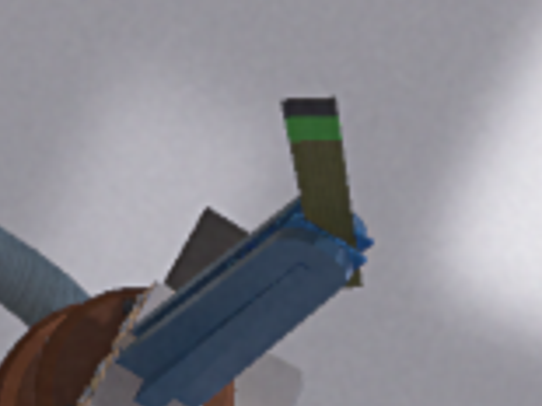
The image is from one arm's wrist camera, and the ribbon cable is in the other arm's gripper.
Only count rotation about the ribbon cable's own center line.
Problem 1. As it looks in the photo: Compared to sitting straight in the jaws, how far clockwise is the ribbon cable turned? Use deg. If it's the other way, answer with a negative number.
-20
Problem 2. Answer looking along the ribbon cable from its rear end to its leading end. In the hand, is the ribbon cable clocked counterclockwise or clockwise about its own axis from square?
clockwise
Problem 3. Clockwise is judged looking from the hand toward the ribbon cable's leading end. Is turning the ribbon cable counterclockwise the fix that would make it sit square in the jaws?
yes
